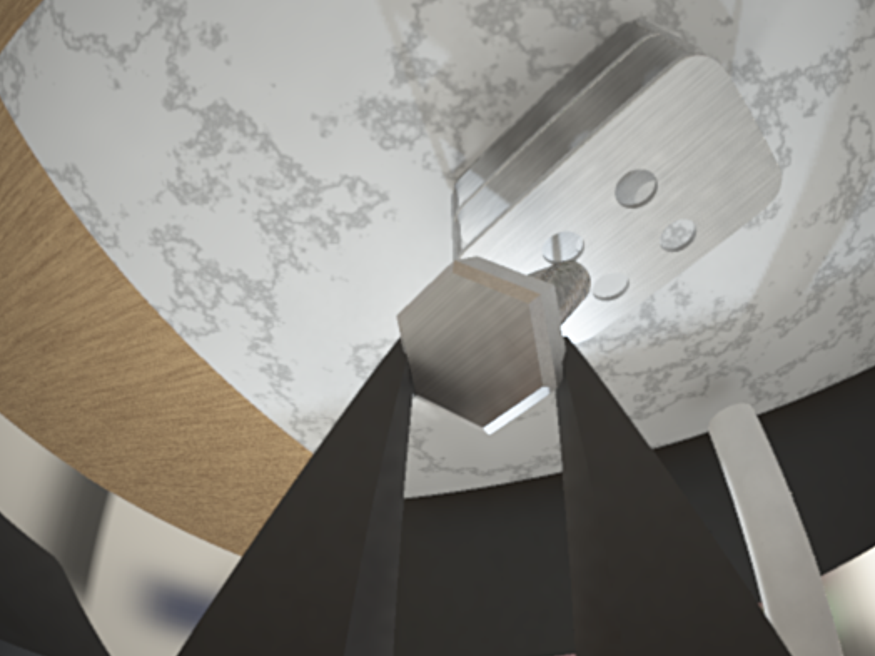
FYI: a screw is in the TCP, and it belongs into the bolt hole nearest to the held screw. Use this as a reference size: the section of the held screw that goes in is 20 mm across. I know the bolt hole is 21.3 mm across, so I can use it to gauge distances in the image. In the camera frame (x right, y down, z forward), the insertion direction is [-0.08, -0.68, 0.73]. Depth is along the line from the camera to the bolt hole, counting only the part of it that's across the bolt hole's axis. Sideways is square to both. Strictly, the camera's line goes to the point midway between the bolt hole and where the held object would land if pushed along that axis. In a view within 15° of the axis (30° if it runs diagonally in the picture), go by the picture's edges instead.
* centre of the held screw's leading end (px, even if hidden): [569, 282]
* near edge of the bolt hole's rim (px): [558, 232]
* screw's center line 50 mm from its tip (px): [542, 301]
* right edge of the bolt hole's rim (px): [584, 242]
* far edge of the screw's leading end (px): [572, 303]
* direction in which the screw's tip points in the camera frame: [0.35, -0.13, 0.93]
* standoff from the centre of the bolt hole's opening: 0.0279 m
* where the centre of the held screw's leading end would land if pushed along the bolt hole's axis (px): [556, 242]

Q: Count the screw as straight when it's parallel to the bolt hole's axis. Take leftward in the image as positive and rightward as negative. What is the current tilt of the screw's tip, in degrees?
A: -11°

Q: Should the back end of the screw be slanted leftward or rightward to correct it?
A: It should be slanted rightward.

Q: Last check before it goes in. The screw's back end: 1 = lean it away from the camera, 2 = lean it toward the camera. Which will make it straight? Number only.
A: 1

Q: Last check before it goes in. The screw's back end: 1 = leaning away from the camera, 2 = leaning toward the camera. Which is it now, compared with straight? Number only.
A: 2

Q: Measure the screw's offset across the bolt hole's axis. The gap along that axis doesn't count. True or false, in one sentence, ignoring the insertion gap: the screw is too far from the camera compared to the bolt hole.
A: False, it is not too far from the camera.

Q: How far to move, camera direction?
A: 5.5 mm away from the camera.
